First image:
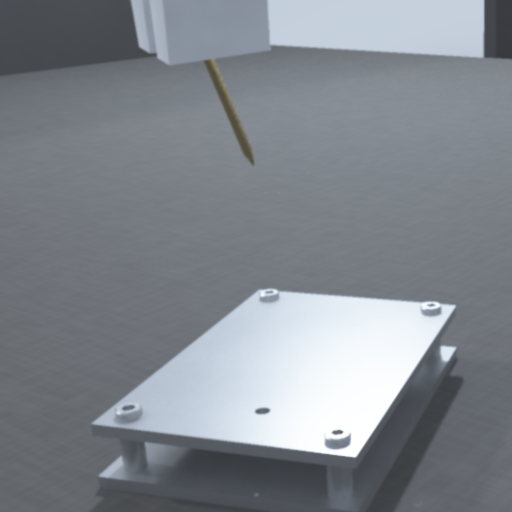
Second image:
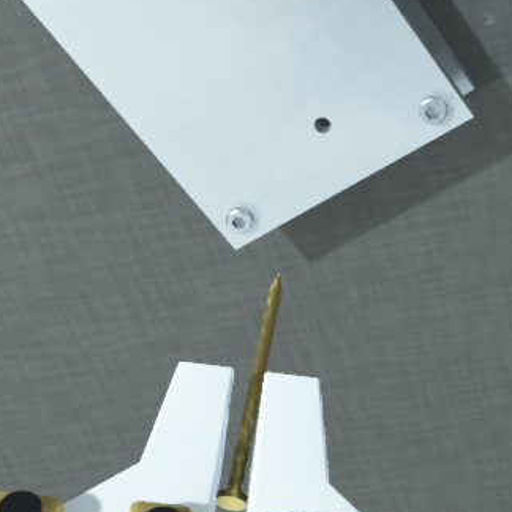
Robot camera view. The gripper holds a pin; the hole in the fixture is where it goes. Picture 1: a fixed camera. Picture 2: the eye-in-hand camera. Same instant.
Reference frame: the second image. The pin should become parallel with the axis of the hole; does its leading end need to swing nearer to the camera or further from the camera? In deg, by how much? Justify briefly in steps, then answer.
If it were straight, the pin would be seen about 36° from end-on
It's seen about 56° from end-on
Its tail end leans 56 - 36 = 20° further from the camera, so its leading end points nearer to the camera
So: 20 degrees further

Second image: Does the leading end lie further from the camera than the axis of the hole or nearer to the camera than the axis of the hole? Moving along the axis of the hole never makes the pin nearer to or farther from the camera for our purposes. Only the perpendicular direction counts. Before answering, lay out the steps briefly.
The second image: leading end at [279, 274], hole at [322, 125]
The first image: leading end at [253, 165], hole at [262, 410]
Let g be the gap along the axis, d the offset away from the second image's camera, and s the offset to the right in the second image
s ≈ -0.2 mm
In the second image it looks 23.1 mm out along the axis: 0.47 g + 0.88 d = 23.1
In the first image it looks 47.1 mm out along the axis: 0.9 g - 0.11 d - 0.43 s = 47.1
Solving: g = 52.0 mm, d = -1.5 mm
So: nearer
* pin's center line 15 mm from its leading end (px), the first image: [223, 94]
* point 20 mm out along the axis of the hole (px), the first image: [256, 322]
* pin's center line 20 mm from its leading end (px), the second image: [254, 394]
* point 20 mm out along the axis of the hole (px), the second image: [307, 177]
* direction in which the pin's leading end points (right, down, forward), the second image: [0.12, -0.75, 0.65]
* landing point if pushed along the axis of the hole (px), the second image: [324, 117]
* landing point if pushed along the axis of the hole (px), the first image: [270, 408]

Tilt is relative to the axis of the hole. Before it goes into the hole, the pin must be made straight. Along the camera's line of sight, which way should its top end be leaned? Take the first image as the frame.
Away from the camera

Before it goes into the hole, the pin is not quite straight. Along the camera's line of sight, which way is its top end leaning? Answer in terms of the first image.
Toward the camera
